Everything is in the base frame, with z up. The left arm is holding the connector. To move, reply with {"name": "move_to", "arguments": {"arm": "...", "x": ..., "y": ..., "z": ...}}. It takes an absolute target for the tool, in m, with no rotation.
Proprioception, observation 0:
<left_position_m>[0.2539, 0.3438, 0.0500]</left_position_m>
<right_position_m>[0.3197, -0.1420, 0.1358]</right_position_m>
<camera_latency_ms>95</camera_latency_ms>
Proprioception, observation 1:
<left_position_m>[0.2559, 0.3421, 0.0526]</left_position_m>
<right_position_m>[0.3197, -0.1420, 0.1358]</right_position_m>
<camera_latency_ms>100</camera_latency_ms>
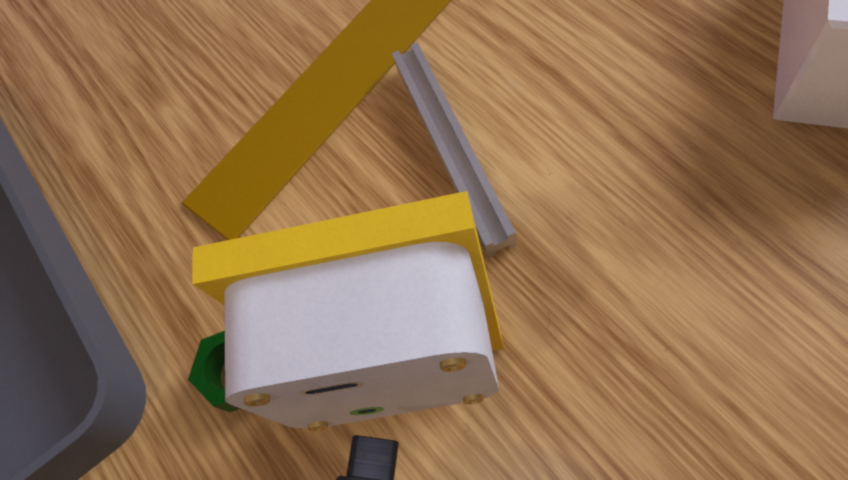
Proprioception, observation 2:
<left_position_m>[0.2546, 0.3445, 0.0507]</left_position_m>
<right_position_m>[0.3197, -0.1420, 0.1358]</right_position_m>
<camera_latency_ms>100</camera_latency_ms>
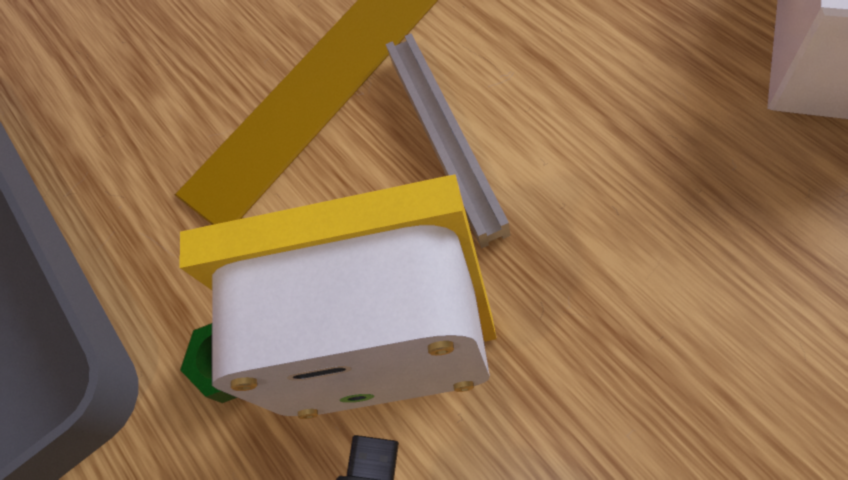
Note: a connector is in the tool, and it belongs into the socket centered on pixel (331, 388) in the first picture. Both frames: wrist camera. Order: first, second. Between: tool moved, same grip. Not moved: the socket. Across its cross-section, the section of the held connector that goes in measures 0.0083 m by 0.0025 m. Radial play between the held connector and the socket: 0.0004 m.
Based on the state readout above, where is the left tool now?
[0.2546, 0.3445, 0.0507]
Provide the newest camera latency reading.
100 ms
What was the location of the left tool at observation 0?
[0.2539, 0.3438, 0.0500]
